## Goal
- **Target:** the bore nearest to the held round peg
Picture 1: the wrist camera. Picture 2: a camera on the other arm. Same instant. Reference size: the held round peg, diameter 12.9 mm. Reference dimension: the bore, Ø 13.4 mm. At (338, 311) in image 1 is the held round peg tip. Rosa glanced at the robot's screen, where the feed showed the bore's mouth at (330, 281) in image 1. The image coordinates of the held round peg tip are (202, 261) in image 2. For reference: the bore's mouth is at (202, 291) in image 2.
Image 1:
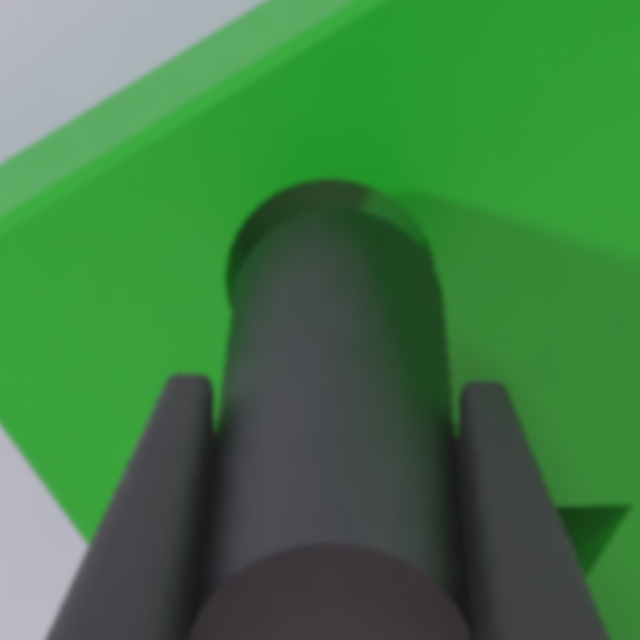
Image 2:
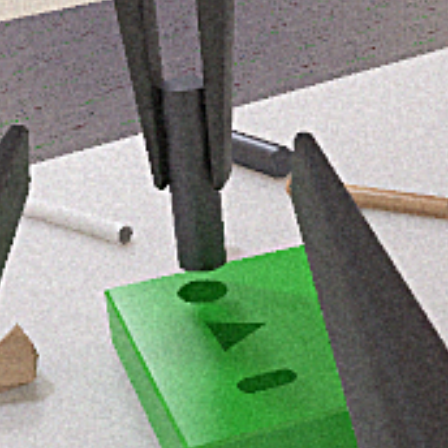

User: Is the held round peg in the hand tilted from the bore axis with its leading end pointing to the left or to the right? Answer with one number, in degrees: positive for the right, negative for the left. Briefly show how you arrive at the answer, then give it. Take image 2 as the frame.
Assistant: Leading end at (202, 261)
30 mm back along its center line: (191, 154)
If it were straight, that would be at (191, 154)
The difference has a component of 0.0 px to the left
At about 4.0 px/mm, that's 0.0 / 4.0 = 0.0 mm
Its tail end leans asin(0.0 / 30) = 0° that way
So: 0

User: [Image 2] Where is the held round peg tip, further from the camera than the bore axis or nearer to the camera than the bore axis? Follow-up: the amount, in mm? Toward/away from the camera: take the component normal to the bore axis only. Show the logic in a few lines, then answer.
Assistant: Image 2: leading end at (202, 261), bore at (202, 291)
Image 1: leading end at (338, 311), bore at (330, 281)
Let g be the gap along the axis, d the offset away from image 2's camera, and s the offset to the right in image 2
s ≈ 0.8 mm
In image 2 it looks 7.7 mm out along the axis: 0.88 g + 0.47 d = 7.7
In image 1 it looks 1.8 mm out along the axis: 0.32 g - 0.9 d - 0.3 s = 1.8
Solving: g = 8.4 mm, d = 0.7 mm
So: 0.7 mm further
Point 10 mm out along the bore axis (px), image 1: (328, 334)
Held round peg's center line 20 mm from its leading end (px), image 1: (336, 434)
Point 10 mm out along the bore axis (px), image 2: (198, 257)
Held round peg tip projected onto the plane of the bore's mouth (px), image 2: (205, 289)
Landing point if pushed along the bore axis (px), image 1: (339, 267)
